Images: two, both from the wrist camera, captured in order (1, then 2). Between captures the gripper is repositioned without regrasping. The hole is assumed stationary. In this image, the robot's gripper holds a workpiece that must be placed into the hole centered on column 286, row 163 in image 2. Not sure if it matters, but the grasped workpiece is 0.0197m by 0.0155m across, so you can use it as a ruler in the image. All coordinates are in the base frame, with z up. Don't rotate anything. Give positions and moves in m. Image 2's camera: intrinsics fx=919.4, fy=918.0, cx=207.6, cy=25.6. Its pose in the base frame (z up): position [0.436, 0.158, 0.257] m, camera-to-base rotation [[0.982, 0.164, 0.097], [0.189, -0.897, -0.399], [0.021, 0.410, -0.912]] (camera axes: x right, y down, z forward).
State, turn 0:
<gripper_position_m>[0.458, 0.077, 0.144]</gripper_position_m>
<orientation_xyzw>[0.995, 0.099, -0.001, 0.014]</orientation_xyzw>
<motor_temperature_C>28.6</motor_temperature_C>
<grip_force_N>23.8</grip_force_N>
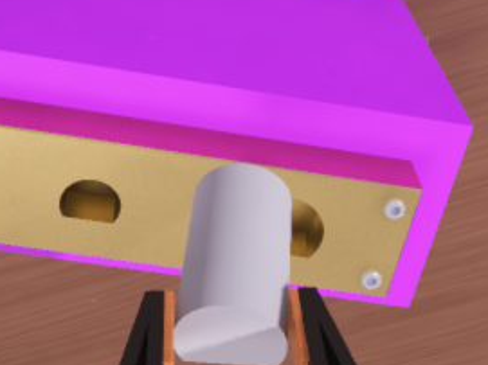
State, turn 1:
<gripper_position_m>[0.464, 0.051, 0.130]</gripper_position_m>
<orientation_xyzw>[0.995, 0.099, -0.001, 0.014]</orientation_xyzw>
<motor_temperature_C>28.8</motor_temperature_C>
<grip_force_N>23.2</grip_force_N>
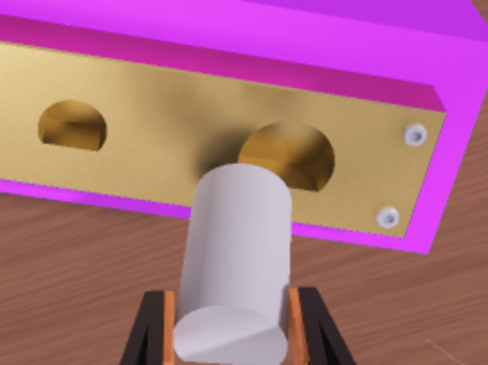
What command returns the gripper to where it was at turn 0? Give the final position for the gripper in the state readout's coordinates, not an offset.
[0.458, 0.077, 0.144]
